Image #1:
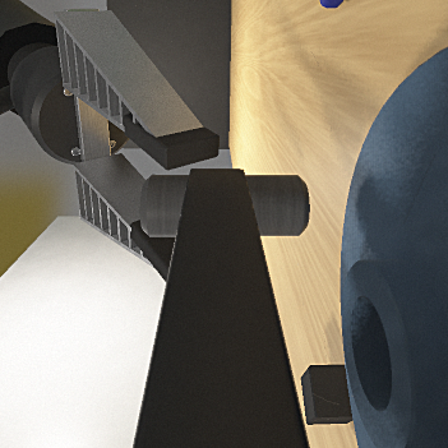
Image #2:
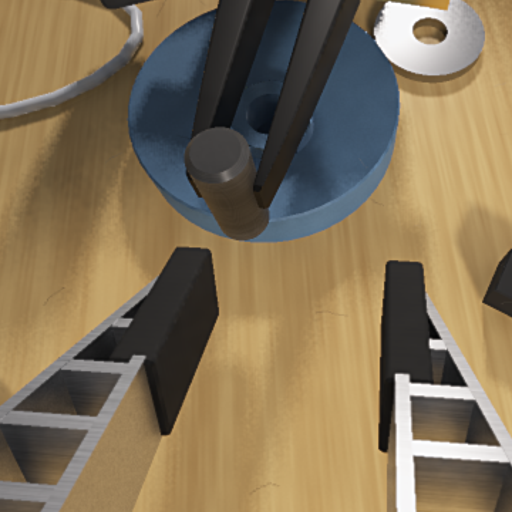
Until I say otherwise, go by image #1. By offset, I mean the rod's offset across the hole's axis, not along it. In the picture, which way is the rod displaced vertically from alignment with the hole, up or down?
Up
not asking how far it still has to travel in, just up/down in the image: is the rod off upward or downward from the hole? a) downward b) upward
b
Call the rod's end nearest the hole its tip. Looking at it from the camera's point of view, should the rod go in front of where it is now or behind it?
front
